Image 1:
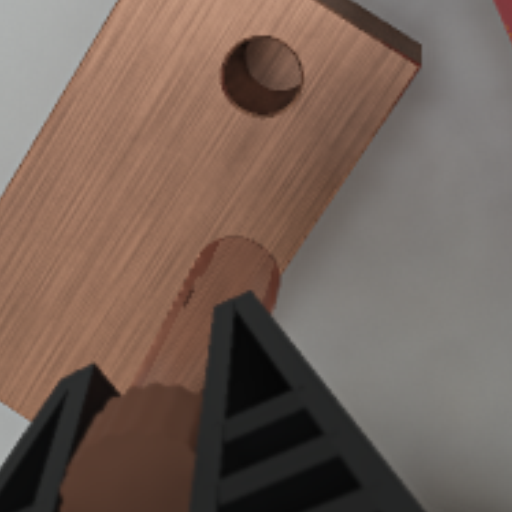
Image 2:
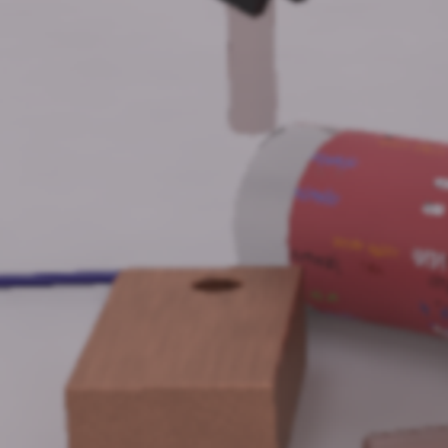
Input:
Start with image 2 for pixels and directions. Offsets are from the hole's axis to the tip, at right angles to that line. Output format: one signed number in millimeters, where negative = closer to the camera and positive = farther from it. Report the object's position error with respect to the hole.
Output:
-13
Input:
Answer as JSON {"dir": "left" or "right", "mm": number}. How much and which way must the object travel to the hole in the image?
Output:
{"dir": "left", "mm": 8}
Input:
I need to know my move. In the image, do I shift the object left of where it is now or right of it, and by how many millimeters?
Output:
Left of it, 8 mm
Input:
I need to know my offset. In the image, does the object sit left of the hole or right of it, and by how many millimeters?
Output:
Right of it, 8 mm
